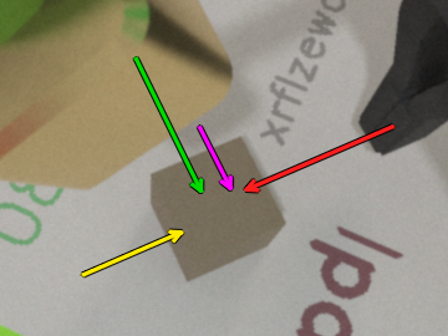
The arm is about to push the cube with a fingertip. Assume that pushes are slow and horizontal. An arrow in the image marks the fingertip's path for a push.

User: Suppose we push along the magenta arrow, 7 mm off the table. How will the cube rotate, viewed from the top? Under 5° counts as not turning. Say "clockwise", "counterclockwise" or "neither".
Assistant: clockwise
